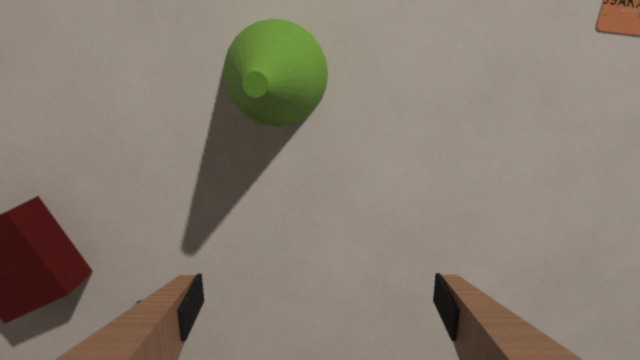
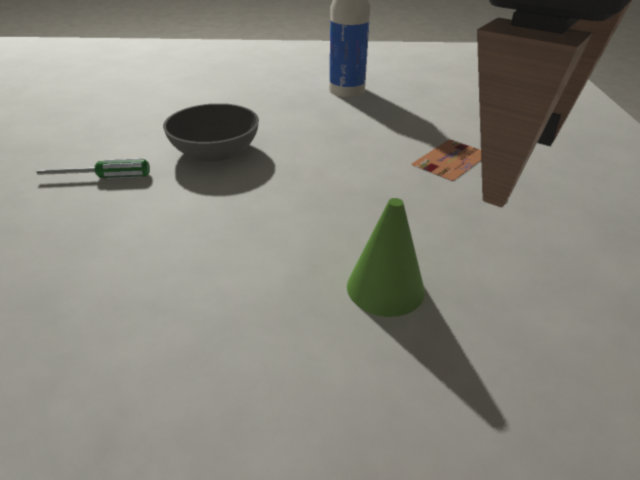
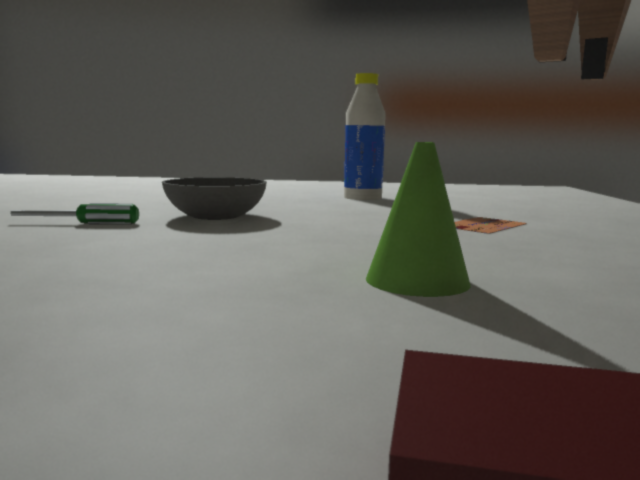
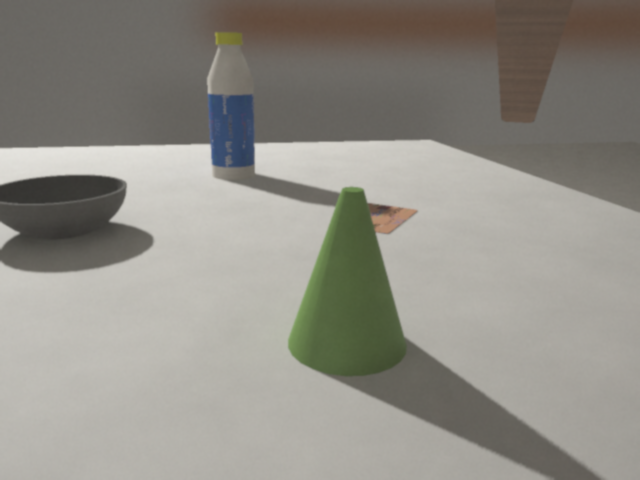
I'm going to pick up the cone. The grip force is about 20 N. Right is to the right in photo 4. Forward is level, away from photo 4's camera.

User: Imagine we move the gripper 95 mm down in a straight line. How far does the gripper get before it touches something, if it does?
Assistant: All the way
